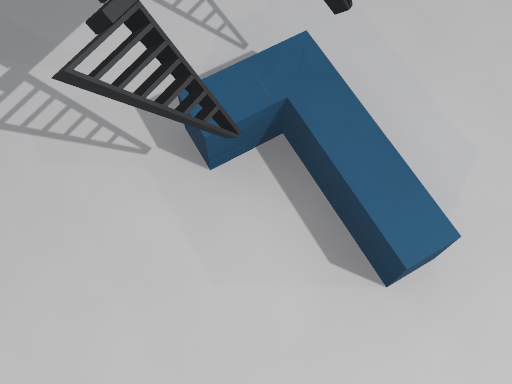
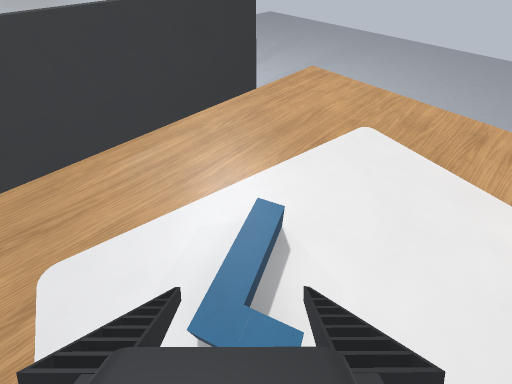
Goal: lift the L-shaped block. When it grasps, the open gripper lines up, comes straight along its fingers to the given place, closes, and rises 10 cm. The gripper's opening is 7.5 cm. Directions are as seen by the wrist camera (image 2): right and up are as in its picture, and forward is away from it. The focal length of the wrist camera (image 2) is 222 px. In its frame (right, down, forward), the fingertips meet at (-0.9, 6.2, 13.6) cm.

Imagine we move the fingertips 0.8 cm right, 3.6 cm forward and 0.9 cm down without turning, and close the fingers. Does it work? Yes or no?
No

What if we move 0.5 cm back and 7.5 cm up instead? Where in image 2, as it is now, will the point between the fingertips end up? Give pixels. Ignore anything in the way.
(241, 170)

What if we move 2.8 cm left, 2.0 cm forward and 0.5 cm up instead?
(204, 273)
